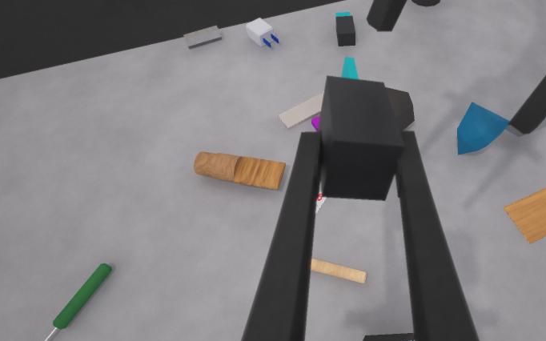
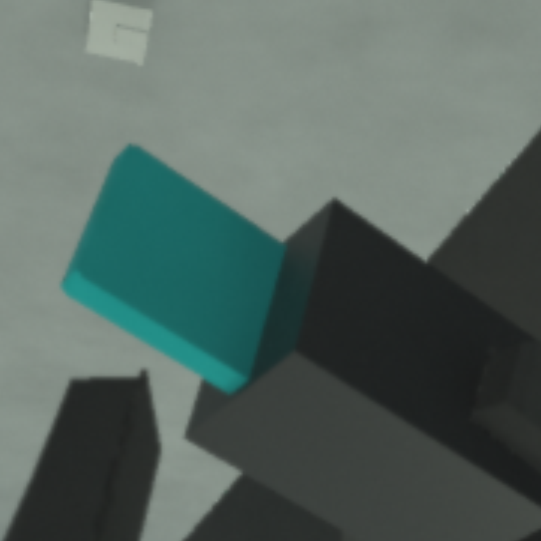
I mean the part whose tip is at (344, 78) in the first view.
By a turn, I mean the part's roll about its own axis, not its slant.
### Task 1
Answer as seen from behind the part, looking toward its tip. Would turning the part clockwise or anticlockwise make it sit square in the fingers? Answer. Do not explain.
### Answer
anticlockwise
